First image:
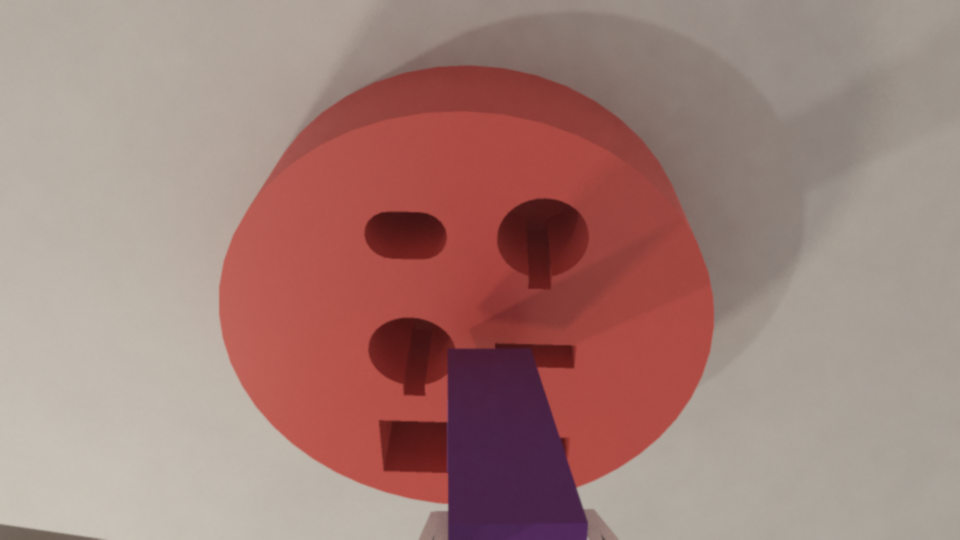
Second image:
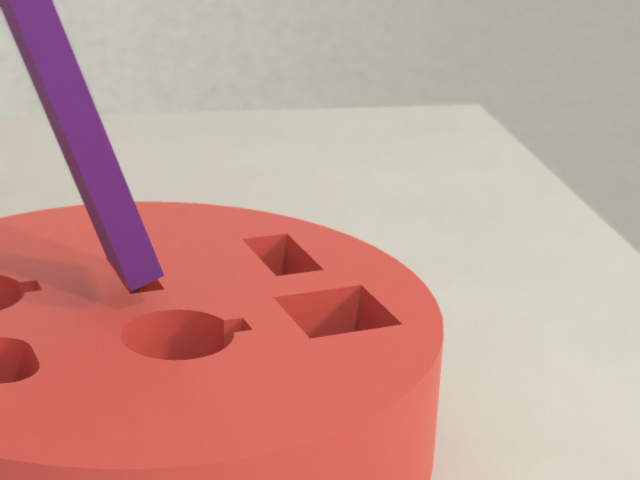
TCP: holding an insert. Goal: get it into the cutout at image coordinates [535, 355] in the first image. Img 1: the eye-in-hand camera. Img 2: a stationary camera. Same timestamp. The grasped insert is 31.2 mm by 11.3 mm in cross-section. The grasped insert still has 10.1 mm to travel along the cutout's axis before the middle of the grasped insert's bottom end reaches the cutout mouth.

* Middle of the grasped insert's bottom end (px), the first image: x=489, y=362
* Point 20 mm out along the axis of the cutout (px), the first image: x=536, y=391
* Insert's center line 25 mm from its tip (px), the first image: x=493, y=389
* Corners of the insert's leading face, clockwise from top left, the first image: x=447, y=348, x=530, y=348, x=529, y=376, x=447, y=376
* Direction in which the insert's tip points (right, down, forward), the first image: [-0.04, -0.24, 0.97]
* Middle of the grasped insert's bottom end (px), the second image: x=135, y=267
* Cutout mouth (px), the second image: x=134, y=273
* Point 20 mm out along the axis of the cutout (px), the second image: x=133, y=217
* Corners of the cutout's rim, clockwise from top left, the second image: x=105, y=257, x=138, y=253, x=164, y=289, x=130, y=294
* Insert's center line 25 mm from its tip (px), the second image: x=106, y=199
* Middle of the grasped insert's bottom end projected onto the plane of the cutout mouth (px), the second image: x=135, y=296
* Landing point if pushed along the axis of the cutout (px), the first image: x=489, y=345

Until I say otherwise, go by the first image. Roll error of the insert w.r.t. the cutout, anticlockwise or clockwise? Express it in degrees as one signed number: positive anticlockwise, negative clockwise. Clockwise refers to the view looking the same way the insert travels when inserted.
0

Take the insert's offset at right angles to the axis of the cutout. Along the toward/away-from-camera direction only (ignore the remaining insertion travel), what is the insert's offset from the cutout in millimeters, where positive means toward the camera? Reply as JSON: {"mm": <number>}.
{"mm": 5}

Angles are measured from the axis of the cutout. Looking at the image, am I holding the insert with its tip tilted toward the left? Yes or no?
Yes

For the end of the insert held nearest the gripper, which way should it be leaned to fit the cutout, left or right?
left

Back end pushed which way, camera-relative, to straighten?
Away from the camera.

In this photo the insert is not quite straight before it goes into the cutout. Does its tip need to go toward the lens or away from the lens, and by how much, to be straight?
Toward the lens, 19°

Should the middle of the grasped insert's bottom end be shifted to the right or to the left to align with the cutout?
Right

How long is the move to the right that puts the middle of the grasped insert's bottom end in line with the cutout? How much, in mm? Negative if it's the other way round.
18

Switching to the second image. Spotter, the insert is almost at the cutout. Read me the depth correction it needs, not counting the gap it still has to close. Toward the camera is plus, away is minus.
-18 mm

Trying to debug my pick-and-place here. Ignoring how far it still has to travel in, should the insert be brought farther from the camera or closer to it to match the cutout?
Farther
